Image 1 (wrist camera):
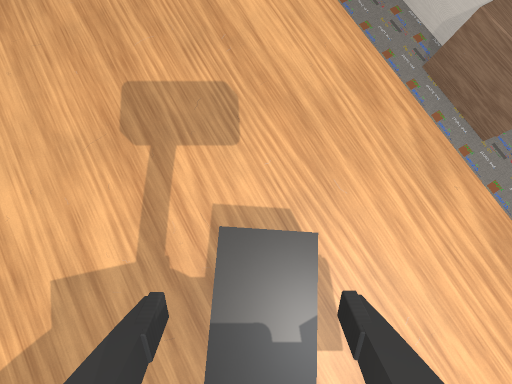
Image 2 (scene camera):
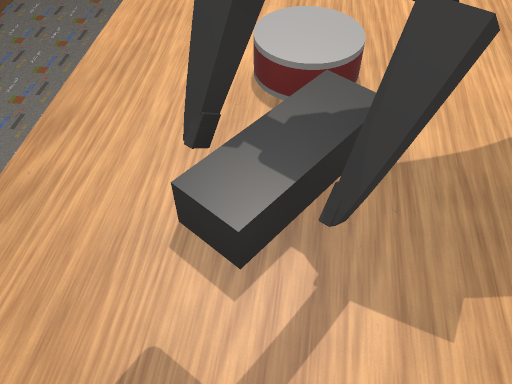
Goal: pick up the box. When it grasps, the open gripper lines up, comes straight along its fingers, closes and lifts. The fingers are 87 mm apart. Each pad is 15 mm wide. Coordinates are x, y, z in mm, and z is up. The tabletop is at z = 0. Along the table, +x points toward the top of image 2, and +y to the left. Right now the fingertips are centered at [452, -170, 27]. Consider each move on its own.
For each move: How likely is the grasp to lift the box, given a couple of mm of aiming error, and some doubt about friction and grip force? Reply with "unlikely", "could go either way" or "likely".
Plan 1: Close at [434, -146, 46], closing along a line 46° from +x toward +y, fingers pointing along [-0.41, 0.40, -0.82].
unlikely
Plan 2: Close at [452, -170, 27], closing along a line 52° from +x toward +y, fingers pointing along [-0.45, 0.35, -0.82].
likely
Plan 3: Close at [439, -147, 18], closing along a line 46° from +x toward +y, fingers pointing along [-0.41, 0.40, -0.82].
likely
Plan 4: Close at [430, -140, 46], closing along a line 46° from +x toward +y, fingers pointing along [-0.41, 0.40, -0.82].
unlikely
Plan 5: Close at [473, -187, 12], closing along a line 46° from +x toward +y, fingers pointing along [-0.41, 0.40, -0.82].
likely
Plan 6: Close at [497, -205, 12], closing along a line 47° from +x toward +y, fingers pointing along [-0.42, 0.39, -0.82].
likely
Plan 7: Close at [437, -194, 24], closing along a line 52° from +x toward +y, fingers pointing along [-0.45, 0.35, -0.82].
unlikely
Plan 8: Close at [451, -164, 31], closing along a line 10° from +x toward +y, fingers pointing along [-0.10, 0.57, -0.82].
unlikely
